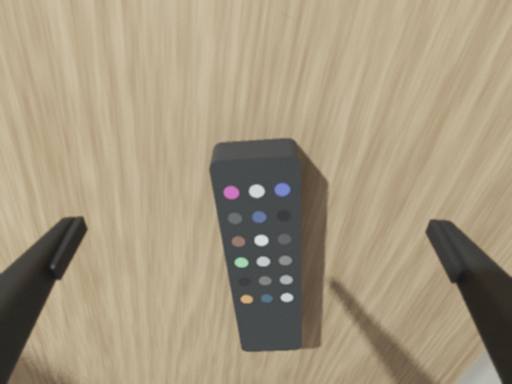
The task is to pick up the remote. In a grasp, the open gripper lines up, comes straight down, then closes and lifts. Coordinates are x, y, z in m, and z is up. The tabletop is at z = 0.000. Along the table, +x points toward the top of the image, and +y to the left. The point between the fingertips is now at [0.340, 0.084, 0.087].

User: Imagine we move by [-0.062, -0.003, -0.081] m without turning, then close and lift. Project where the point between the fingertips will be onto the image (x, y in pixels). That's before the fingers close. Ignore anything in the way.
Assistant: [262, 209]

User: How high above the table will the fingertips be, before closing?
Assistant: 0.006 m

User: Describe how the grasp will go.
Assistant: It's held firmly, and lifts cleanly.

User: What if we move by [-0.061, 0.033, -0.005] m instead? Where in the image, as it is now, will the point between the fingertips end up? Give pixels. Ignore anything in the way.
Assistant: [164, 340]

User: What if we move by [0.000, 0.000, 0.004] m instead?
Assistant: [256, 233]
